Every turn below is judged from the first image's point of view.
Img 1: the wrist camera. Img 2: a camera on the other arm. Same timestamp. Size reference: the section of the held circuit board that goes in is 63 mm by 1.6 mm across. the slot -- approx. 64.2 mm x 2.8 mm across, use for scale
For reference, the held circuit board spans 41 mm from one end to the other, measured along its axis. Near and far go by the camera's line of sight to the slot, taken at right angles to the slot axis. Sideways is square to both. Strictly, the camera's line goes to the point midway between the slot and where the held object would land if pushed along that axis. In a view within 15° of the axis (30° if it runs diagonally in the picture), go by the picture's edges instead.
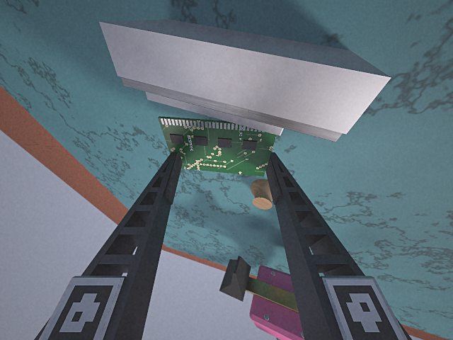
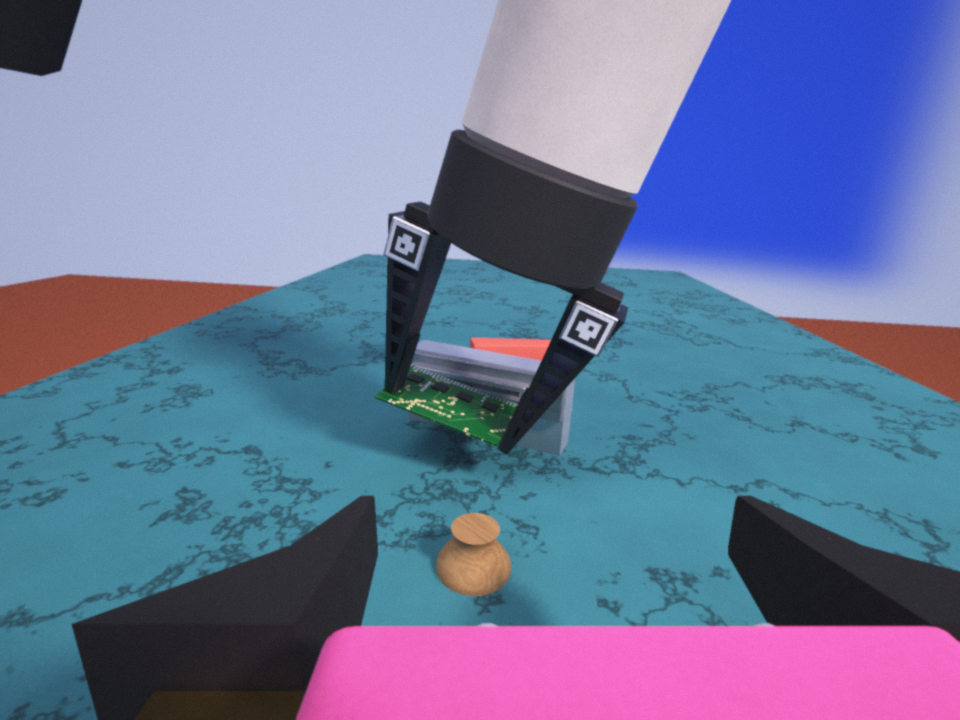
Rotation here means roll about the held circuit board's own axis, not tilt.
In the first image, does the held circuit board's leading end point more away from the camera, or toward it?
Toward
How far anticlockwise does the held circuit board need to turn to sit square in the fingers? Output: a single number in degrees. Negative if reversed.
7
